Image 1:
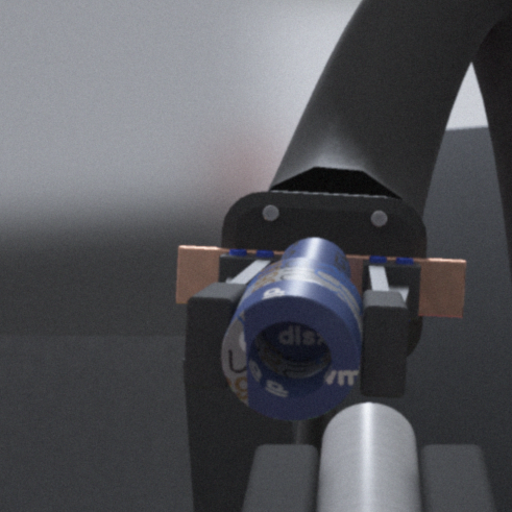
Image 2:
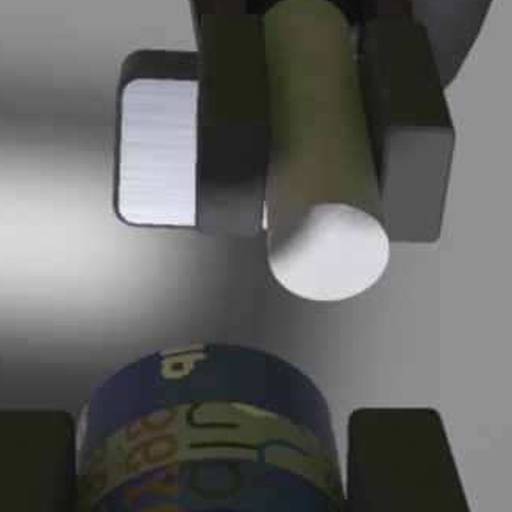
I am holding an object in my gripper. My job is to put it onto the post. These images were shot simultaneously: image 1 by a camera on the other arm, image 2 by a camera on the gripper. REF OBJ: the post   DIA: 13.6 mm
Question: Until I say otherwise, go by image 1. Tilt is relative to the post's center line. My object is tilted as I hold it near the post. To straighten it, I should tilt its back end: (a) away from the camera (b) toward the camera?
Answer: a
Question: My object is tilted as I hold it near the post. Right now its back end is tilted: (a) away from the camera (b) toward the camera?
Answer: b
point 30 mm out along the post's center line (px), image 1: (369, 359)
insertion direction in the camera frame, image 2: [-0.02, -0.50, 0.87]
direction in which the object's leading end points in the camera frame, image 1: [-0.04, 0.30, -0.95]
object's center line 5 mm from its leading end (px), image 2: (208, 477)
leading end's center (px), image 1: (290, 360)
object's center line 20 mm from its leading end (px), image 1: (302, 315)
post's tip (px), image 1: (369, 445)
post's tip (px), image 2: (328, 253)
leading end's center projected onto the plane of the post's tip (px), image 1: (273, 443)
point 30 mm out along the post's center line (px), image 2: (352, 445)
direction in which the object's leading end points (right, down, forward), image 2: [-0.06, -0.52, 0.85]
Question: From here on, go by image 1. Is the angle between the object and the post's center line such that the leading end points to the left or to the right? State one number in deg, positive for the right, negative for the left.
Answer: -2.3
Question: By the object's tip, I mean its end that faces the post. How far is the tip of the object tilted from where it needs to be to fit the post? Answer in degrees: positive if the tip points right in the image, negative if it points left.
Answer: -2.3°
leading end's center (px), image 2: (205, 437)
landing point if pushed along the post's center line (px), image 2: (206, 250)
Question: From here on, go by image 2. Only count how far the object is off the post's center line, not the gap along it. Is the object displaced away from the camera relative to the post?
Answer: No
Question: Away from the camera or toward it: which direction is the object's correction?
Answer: Away from the camera.
